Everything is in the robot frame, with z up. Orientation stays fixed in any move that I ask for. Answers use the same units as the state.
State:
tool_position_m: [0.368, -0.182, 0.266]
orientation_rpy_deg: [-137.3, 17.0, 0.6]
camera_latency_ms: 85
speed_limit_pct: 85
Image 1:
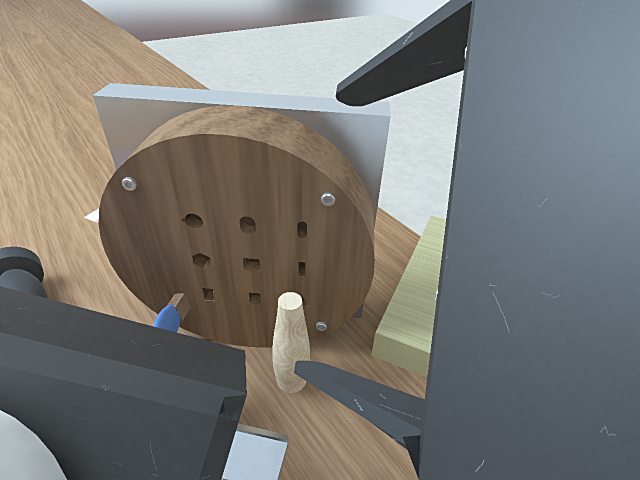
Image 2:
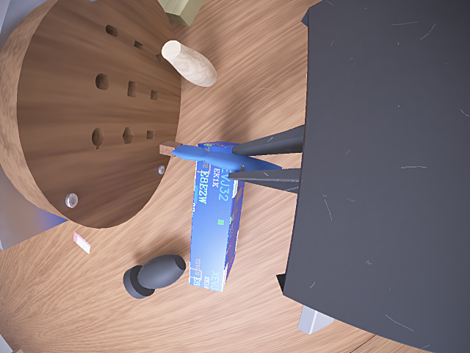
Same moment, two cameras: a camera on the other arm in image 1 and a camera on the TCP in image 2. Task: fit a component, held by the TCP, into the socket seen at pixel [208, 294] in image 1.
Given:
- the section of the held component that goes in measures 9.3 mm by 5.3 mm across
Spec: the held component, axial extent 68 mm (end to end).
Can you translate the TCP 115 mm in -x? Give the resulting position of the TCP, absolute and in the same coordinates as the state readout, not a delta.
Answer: [0.253, -0.182, 0.266]

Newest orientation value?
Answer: [-137.3, 17.0, 0.6]
